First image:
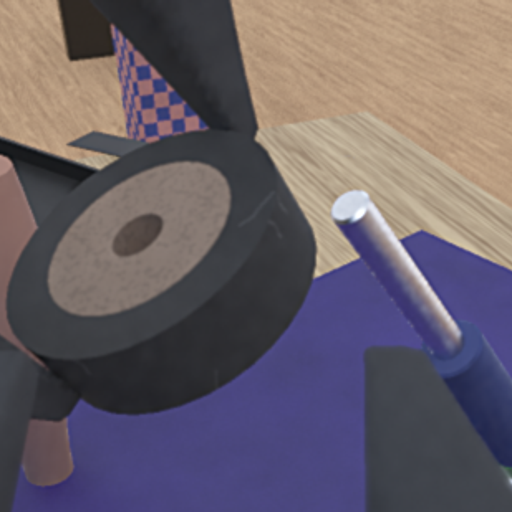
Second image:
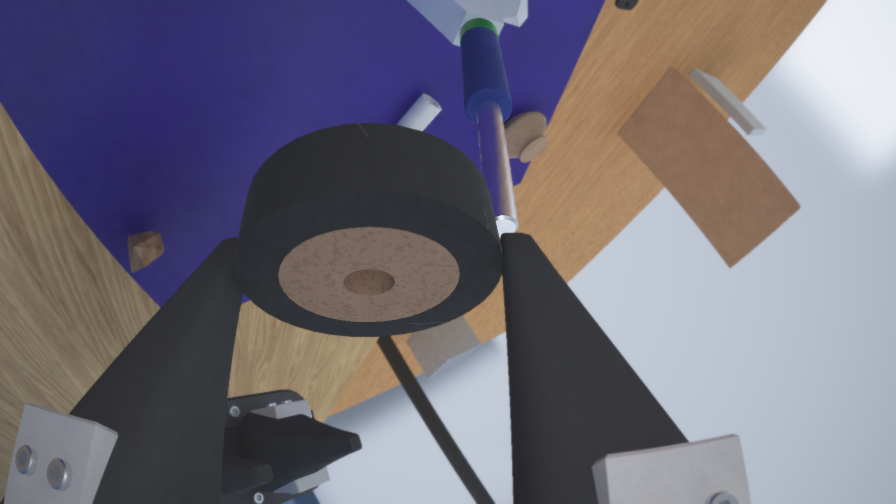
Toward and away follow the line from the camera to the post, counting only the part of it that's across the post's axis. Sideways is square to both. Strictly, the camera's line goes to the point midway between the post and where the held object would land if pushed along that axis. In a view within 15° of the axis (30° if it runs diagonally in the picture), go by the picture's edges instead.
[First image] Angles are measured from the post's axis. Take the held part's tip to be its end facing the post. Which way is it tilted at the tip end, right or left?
left
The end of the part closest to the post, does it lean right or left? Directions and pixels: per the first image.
It leans left.
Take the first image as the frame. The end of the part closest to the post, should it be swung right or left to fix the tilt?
It should be swung right.
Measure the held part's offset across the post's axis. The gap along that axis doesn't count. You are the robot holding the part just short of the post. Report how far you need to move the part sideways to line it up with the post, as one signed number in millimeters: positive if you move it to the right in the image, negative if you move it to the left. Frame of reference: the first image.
+30.0 mm
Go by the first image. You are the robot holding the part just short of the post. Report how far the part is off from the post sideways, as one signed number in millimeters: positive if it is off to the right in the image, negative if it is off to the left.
-30.0 mm
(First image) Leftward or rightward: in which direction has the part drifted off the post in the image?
Leftward
